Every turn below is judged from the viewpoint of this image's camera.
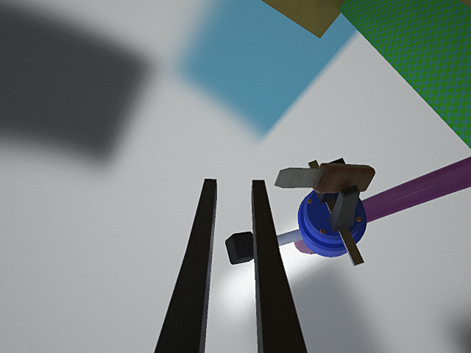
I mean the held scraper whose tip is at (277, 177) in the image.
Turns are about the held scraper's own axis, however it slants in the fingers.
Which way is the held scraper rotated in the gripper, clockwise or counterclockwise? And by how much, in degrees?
30° counterclockwise
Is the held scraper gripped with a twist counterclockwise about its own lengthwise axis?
Yes
